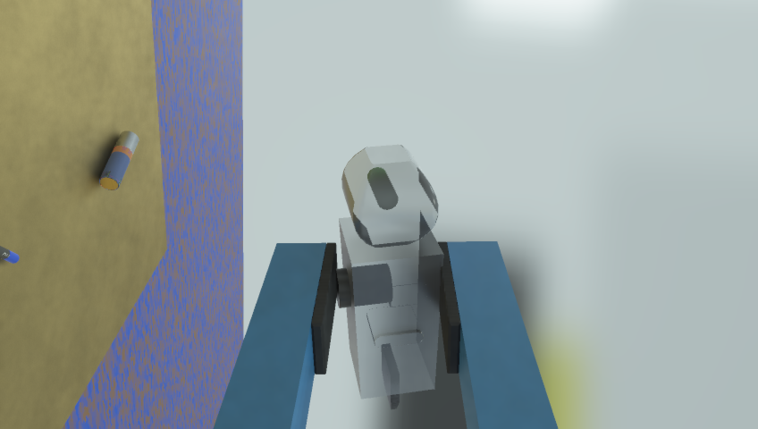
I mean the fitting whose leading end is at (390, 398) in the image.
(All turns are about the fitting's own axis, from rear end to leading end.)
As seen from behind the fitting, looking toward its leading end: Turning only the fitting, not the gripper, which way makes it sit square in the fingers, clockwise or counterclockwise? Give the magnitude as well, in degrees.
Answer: Clockwise, 11°
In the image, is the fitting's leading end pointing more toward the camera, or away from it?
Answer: Away
